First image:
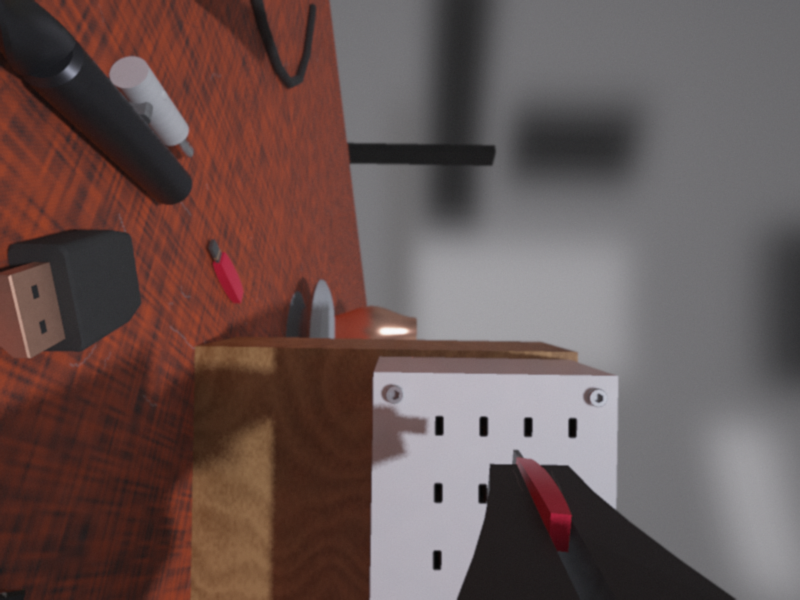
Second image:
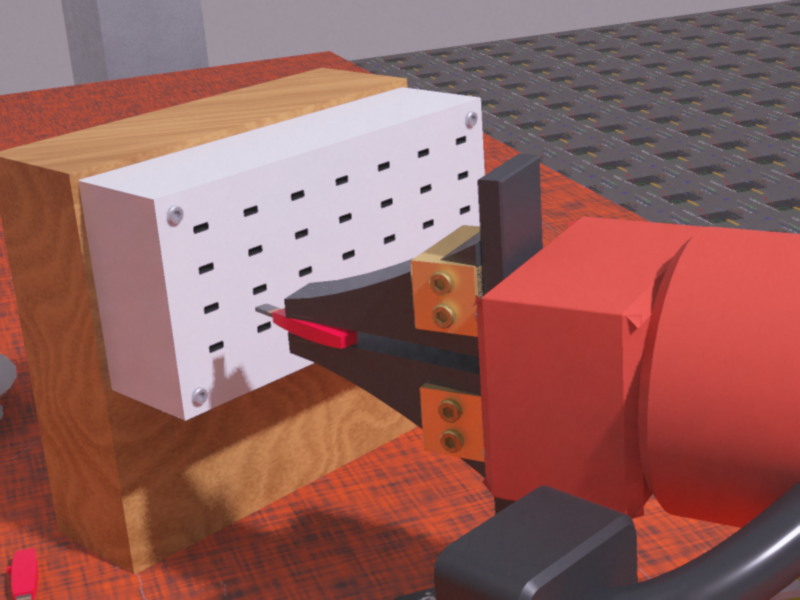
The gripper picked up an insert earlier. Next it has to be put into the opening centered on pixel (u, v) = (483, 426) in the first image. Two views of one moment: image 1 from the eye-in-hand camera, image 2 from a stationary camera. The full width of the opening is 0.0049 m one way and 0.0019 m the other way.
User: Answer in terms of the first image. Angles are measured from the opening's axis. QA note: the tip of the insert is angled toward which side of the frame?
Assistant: Right
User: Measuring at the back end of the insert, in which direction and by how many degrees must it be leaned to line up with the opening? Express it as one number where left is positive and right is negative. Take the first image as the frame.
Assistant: -2.4°
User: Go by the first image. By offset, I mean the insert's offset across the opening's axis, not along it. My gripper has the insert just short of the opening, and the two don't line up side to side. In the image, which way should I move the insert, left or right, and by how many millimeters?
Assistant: Left, 3.6 mm
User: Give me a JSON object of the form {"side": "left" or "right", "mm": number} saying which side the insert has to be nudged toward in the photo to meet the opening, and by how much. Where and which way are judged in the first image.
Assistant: {"side": "left", "mm": 3.6}
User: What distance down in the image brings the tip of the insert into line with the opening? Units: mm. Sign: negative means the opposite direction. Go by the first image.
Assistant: -2.2
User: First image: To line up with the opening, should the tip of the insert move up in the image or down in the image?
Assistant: up
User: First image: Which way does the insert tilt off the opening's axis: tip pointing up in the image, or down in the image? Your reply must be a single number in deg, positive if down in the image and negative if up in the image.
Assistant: 0.1
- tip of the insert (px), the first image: (515, 458)
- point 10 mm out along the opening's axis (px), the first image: (491, 437)
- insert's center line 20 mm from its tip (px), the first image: (537, 495)
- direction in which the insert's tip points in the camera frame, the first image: [0.04, 0.00, 1.00]
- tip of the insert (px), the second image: (260, 307)
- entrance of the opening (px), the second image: (211, 308)
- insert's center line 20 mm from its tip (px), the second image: (312, 326)
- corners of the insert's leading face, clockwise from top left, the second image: (254, 306), (266, 302), (267, 307), (254, 311)
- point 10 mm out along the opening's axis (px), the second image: (234, 315)
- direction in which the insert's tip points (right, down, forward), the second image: [-0.72, -0.24, 0.65]
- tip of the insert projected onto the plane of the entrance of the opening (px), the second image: (215, 293)
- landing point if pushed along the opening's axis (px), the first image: (497, 434)
